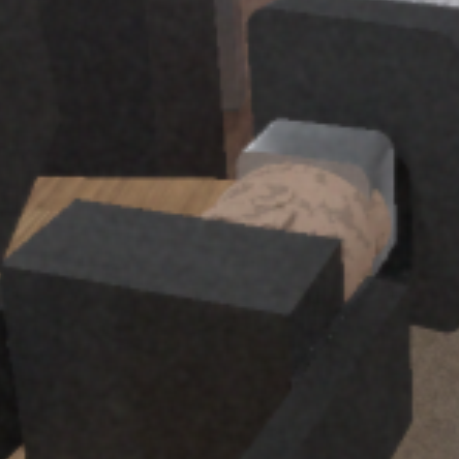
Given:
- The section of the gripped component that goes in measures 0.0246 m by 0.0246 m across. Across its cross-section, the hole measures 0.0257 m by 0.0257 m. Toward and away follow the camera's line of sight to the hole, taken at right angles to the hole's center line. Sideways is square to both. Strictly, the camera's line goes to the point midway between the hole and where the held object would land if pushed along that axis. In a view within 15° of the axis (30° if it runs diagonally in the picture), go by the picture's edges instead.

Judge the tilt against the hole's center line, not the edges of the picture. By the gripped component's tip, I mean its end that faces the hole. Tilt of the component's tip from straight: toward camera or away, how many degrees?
Away, 5°
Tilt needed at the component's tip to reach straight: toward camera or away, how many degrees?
Toward, 5°
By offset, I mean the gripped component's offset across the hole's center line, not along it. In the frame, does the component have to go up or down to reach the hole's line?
It has to go down in the frame.
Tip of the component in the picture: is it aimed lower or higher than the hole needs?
higher
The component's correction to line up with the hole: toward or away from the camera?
Away
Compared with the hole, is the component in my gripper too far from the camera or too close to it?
It's too close to the camera.
